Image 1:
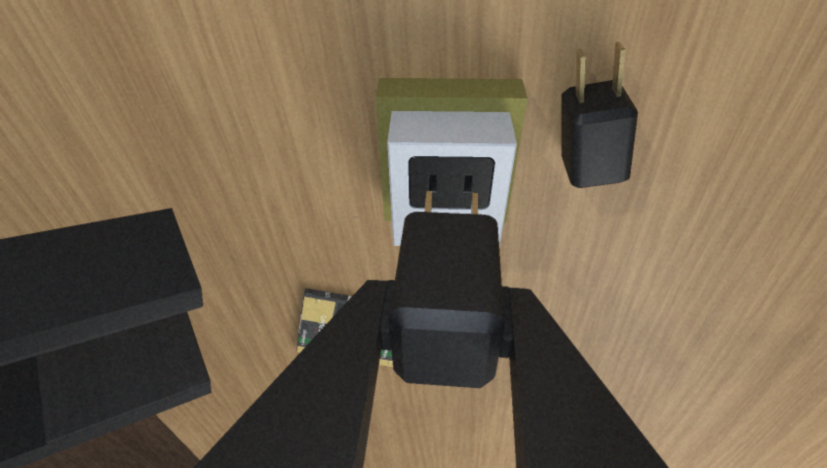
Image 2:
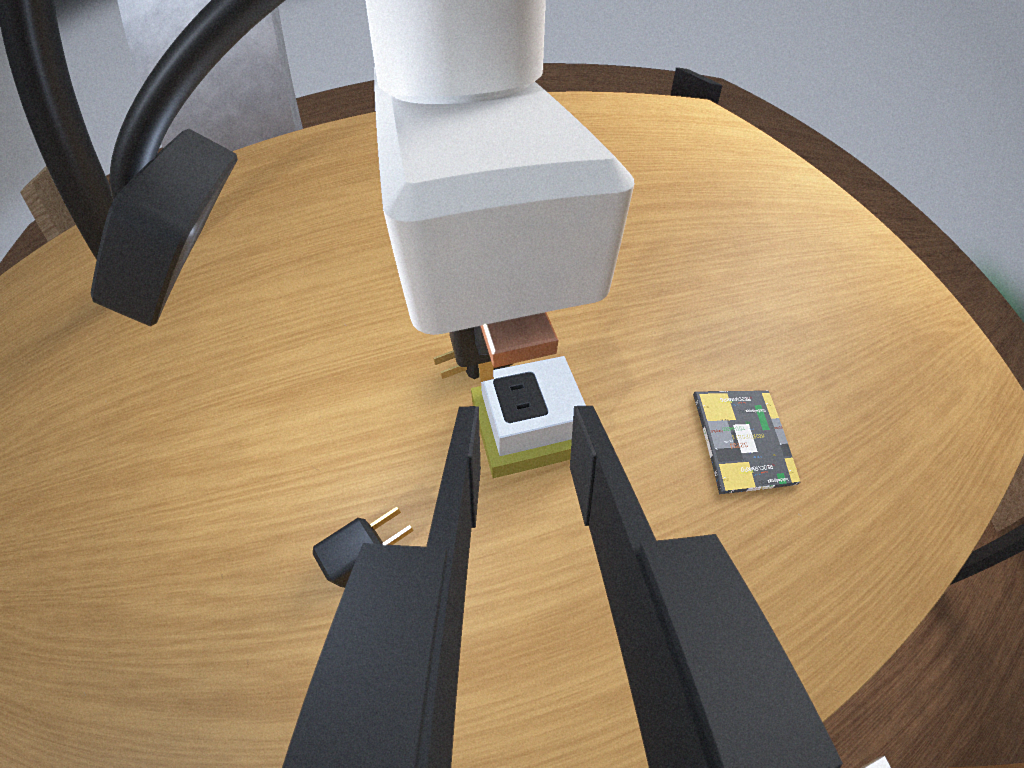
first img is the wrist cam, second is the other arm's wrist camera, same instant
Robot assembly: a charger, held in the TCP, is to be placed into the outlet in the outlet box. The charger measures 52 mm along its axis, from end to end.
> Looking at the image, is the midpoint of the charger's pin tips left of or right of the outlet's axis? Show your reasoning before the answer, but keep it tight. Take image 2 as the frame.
Leading end at (483, 369), outlet at (520, 396)
Gap along the axis ≈ 31.5 mm
Pushed straight in, it lands at (485, 405)
Its miss has a component of 34.4 px left
Scale that way ≈ 1.86 px/mm
Offset = 34.4 / 1.86 = 18.5 mm
Final answer: left
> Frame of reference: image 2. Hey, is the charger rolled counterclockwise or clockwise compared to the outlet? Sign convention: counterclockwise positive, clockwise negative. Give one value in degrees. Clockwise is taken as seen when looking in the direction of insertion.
1
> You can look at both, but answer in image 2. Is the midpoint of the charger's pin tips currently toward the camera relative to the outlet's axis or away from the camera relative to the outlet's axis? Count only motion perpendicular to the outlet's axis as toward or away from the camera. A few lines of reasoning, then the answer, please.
Image 2: leading end at (483, 369), outlet at (520, 396)
Image 1: leading end at (451, 199), outlet at (450, 184)
Let g be the gap along the axis, d the offset away from image 2's camera, and s the offset to the right in image 2
s ≈ -18.5 mm
In image 2 it looks 11.8 mm out along the axis: 0.57 g + 0.82 d + 0.06 s = 11.8
In image 1 it looks 0.2 mm across the axis (right is positive): 0.95 d - 0.32 s = 0.2
Solving: g = 31.3 mm, d = -6.0 mm
Final answer: toward
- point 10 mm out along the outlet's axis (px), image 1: (451, 202)
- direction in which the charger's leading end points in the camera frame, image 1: [0.09, -0.66, 0.75]
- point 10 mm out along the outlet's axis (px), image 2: (520, 385)
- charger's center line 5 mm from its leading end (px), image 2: (483, 362)
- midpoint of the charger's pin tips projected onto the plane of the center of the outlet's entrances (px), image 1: (449, 138)
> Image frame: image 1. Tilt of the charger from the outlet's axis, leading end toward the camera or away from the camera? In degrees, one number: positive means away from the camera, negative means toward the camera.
2
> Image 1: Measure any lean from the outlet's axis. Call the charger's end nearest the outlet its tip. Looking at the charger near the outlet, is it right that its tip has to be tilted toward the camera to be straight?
Yes
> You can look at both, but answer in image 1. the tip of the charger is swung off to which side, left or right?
right
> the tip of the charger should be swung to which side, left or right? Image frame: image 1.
left
